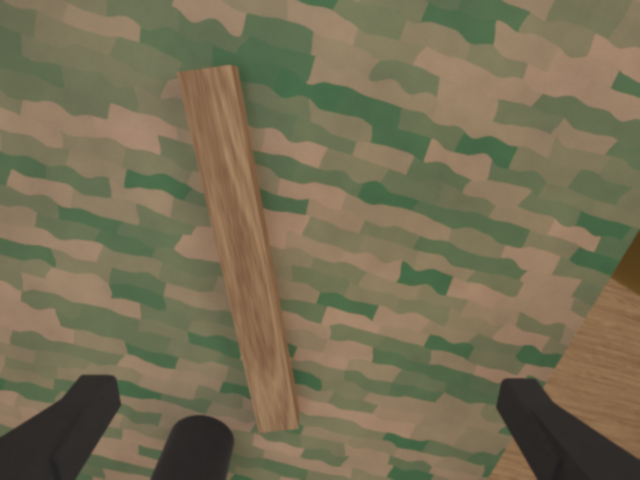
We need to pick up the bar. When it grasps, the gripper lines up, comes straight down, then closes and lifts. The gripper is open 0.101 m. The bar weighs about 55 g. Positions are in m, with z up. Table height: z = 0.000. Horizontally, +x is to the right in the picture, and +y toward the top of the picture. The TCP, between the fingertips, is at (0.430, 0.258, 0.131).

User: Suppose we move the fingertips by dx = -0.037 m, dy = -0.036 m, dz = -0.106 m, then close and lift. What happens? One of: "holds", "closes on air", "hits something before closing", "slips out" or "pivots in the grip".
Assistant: closes on air

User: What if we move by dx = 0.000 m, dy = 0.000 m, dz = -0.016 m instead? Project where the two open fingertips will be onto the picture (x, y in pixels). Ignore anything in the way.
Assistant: (144, 353) and (475, 356)

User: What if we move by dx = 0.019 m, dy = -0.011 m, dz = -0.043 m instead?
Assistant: (227, 334) and (495, 336)

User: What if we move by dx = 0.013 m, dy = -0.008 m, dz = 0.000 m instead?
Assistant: (173, 412) and (541, 415)

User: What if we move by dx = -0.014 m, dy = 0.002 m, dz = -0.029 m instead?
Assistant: (115, 324) and (420, 327)
